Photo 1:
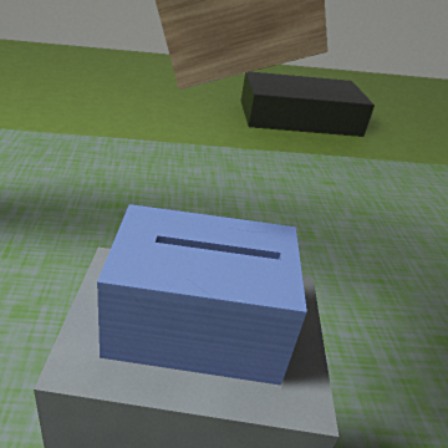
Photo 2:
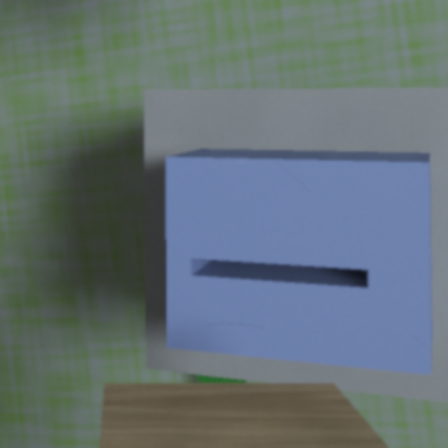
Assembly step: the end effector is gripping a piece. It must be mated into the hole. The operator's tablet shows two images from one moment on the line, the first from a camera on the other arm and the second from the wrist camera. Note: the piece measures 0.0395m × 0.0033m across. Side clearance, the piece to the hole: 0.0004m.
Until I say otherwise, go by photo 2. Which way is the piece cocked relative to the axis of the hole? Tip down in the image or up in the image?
down

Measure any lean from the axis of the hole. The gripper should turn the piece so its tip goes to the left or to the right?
So the tip goes to the right.

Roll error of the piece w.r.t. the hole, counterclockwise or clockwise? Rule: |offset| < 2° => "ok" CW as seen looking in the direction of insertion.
ok

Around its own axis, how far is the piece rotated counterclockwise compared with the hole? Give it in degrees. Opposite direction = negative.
0.3

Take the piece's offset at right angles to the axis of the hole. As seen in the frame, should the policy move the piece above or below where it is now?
Above

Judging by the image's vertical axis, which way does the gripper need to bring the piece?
Up
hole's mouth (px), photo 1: (218, 247)
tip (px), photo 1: (250, 69)
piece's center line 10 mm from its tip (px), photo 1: (243, 29)
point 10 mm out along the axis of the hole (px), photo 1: (222, 220)
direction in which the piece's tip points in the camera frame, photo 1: [0.27, 0.73, 0.63]
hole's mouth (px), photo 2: (276, 272)
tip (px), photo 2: (219, 392)
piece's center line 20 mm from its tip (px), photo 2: (234, 432)
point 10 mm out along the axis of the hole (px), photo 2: (268, 281)
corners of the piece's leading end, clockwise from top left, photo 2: (104, 382), (333, 382), (334, 402), (104, 402)
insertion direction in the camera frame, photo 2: [0.34, 0.01, 0.94]
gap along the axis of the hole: 50.4 mm
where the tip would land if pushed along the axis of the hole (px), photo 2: (272, 319)
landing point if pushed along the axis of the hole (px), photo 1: (222, 230)

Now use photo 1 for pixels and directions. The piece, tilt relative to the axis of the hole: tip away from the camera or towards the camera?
away
